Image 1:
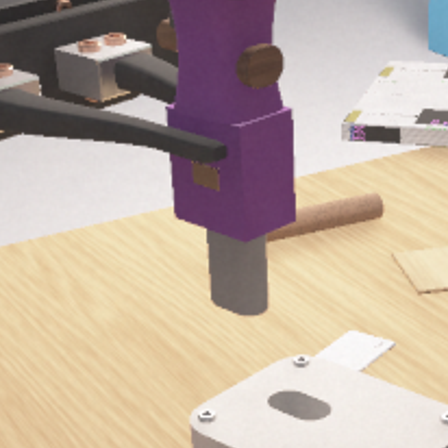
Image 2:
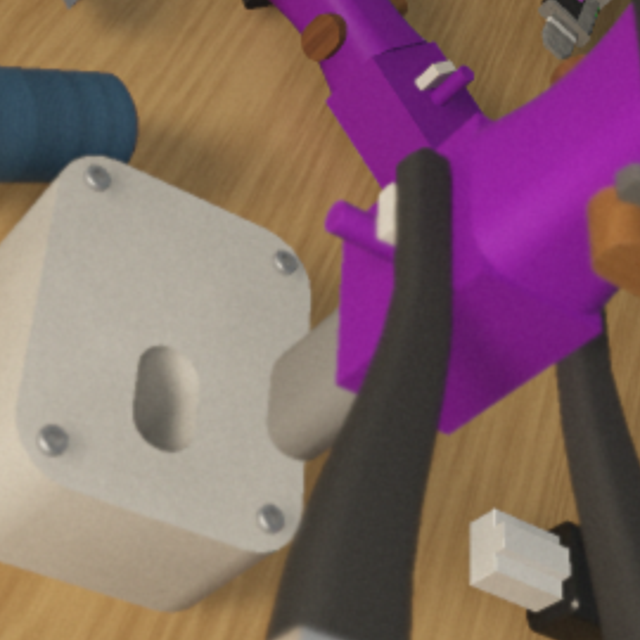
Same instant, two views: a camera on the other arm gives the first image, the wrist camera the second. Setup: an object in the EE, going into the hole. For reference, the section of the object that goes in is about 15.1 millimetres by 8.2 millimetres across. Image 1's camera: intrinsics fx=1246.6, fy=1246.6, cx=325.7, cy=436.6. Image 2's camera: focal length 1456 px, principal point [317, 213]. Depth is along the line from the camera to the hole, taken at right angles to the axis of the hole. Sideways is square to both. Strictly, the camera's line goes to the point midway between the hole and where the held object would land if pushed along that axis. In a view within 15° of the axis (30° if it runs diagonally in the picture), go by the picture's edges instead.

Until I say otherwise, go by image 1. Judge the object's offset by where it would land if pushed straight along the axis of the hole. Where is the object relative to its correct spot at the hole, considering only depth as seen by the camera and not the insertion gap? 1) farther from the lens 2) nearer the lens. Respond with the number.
1
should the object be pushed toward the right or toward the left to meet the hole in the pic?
toward the right
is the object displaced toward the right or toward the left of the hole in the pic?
toward the left
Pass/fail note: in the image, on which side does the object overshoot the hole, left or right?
Left
